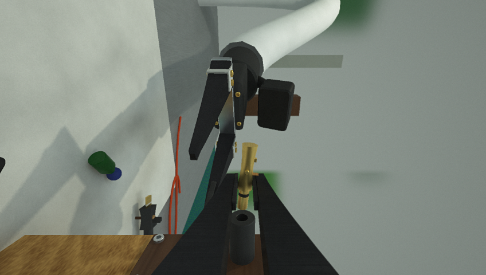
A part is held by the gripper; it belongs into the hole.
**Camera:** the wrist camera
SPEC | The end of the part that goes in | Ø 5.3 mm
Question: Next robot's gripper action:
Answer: Swing the part's rear end 7° to the left, pivoting on its tip. Move the part 1.2 mm away from the viewer. Then slide it straight in.
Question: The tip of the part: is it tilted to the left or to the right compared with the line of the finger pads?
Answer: left
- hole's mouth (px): (242, 217)
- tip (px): (242, 207)
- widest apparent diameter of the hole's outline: 11 px
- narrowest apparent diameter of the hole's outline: 7 px
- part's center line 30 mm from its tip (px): (249, 151)
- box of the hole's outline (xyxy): [236, 213, 247, 220]
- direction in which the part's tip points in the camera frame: [-0.12, 0.96, 0.25]
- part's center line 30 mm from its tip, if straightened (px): (241, 151)
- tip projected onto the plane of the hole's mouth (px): (242, 218)
